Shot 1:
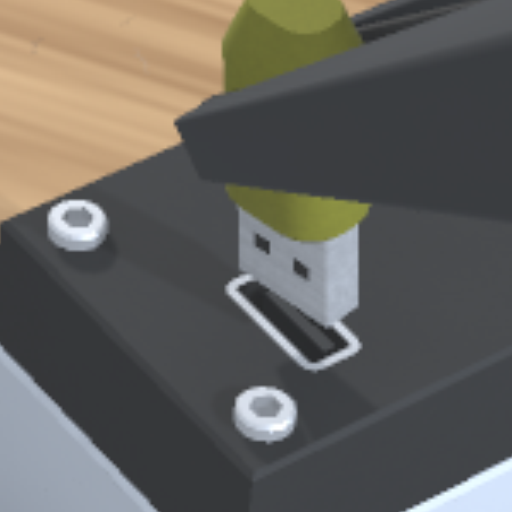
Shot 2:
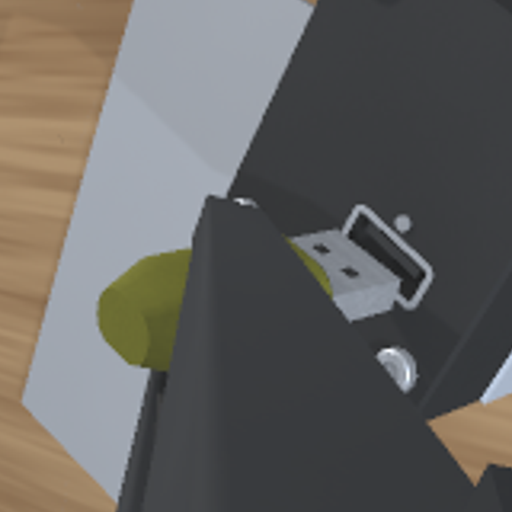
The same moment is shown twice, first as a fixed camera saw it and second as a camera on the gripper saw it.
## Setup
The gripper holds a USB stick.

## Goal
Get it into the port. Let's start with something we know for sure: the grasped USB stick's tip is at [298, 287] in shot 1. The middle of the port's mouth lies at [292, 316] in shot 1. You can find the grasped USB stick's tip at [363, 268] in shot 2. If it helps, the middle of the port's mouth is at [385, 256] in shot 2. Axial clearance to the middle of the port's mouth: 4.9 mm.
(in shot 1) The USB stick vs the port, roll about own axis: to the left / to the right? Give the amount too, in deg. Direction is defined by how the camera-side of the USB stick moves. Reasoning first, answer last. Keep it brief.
Across its tip, its midline runs from [254, 258] to [343, 318]
Matched to the port, that would run from [261, 253] to [337, 322]
So it's rolled about 8° to the right
Answer: right, 8 deg
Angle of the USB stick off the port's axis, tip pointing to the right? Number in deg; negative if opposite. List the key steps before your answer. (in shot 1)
Tip at [298, 287]
30 mm back along its center line: [296, 53]
If it were straight, that would be at [328, 54]
The difference has a component of 31.7 px to the left
At about 10.92 px/mm, that's 31.7 / 10.92 = 2.9 mm
Its back end leans asin(2.9 / 30) = 6° that way, so its tip points to the right
Answer: 6
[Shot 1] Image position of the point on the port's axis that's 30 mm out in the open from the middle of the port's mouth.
[321, 87]
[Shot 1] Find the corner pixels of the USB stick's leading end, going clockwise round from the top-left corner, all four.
[238, 269], [270, 246], [360, 306], [327, 330]
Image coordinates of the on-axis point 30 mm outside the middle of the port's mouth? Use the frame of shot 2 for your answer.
[215, 294]
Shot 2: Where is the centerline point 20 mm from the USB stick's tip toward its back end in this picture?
[239, 298]
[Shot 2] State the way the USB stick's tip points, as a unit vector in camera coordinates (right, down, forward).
[0.77, -0.19, 0.61]
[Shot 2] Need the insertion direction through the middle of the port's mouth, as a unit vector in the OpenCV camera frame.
[0.71, -0.17, 0.68]
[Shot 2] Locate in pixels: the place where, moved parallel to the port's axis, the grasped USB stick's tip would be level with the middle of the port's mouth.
[387, 263]
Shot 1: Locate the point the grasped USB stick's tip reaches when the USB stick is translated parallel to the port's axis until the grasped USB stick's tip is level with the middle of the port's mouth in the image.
[294, 323]
